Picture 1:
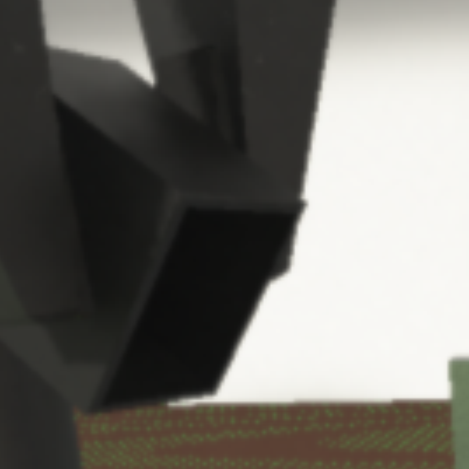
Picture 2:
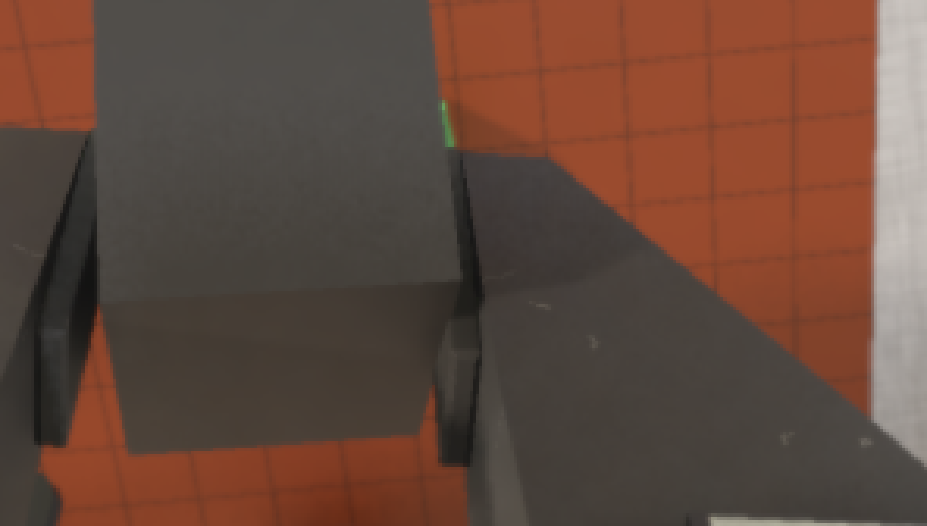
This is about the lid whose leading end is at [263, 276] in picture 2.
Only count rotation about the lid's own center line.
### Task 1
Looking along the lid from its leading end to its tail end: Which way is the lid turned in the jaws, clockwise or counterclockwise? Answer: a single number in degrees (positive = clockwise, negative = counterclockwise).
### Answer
7.0

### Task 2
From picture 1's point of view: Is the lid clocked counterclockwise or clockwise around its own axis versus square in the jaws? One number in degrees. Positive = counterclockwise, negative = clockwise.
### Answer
-7.0

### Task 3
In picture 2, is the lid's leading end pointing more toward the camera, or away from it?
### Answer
away
